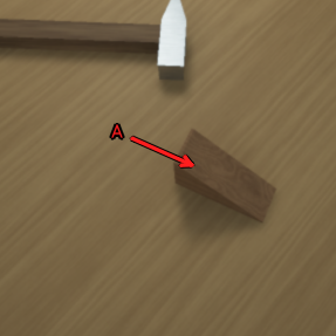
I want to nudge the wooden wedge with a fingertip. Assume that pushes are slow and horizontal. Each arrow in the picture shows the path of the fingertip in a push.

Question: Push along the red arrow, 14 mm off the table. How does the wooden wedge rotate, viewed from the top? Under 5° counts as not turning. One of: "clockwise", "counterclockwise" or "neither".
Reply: neither
